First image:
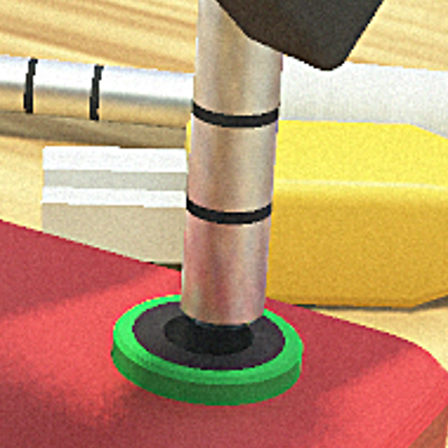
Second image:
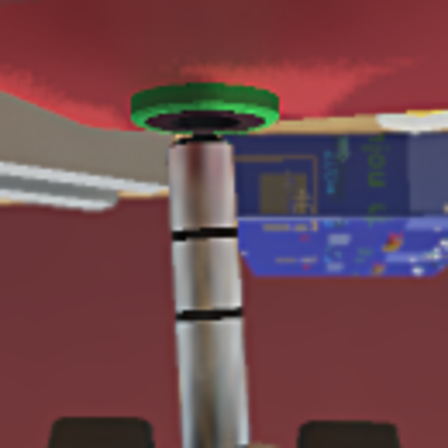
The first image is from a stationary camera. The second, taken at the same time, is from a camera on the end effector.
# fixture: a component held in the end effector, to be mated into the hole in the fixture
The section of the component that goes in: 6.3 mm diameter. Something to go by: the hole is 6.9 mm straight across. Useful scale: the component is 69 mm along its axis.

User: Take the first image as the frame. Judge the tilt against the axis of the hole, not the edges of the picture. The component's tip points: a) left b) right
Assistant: b
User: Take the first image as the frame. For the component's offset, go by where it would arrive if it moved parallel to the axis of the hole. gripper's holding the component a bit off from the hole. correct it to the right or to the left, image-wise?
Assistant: to the left
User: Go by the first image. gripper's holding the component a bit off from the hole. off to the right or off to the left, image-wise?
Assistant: to the right
